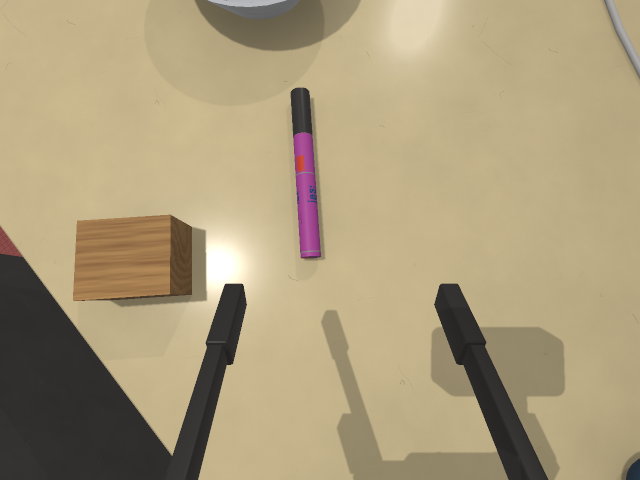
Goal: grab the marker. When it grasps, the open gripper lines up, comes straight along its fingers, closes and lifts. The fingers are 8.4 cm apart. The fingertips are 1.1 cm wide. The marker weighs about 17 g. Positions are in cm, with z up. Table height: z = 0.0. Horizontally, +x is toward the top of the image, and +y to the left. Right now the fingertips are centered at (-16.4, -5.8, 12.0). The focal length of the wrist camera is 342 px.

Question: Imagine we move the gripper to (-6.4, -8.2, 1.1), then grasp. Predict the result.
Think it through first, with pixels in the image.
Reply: Open fingertips: (308, 170) and (412, 170)
Their height above the table: 1.1 cm
Way in: a finger hits the marker at (306, 185).
Answer: A finger hits the marker on the way in.

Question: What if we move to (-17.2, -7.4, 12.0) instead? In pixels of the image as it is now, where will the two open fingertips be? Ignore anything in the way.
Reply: (280, 313) and (472, 313)

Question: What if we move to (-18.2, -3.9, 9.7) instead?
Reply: (213, 332) and (383, 332)

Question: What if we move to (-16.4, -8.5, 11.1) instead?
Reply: (307, 294) and (487, 294)

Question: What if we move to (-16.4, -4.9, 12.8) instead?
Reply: (218, 294) and (419, 294)

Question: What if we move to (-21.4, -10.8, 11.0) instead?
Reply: (358, 408) and (546, 408)

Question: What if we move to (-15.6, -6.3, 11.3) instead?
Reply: (258, 277) and (439, 277)

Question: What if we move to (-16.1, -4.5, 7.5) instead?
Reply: (239, 289) and (386, 289)

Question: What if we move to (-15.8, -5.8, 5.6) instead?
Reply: (267, 286) and (401, 286)
